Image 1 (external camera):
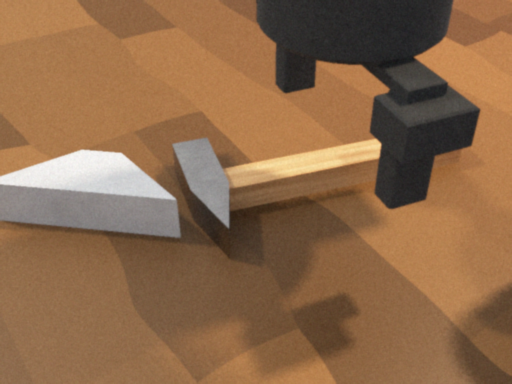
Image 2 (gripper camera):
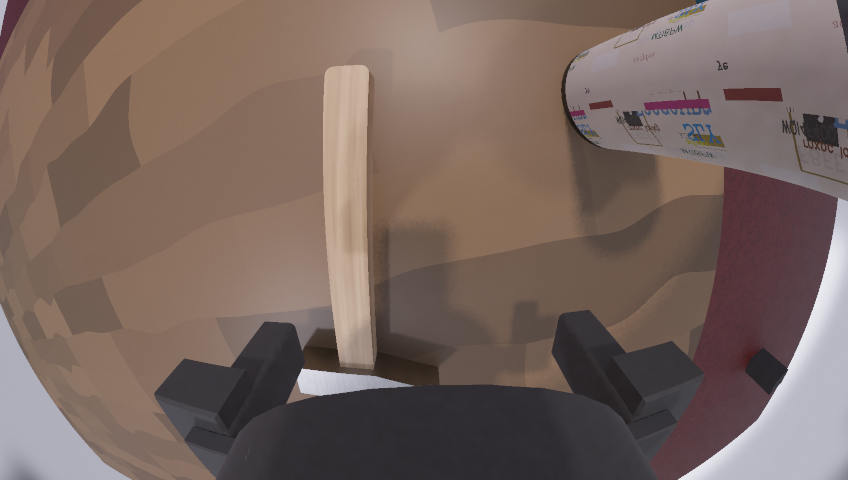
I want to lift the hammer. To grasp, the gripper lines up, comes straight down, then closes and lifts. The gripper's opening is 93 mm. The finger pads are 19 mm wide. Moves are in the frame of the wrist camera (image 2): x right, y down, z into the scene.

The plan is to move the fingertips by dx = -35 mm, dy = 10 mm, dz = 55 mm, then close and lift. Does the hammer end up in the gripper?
Yes

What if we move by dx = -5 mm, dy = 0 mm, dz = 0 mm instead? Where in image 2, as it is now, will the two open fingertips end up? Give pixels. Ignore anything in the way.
(287, 343) and (541, 336)

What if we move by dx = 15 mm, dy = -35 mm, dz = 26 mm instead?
(351, 248) and (563, 240)
